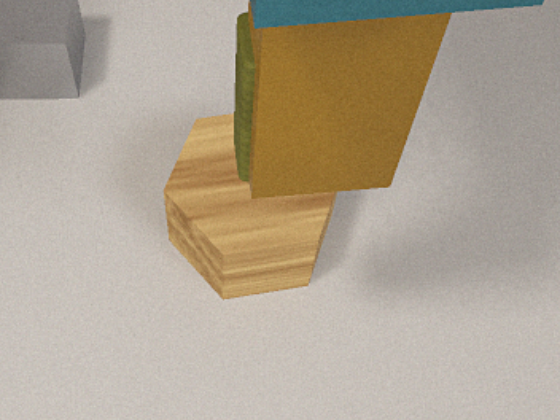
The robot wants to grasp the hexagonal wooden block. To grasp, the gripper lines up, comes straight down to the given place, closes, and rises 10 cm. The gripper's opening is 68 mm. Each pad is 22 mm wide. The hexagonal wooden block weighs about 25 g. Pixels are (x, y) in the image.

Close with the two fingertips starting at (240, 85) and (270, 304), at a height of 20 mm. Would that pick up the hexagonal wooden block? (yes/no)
yes
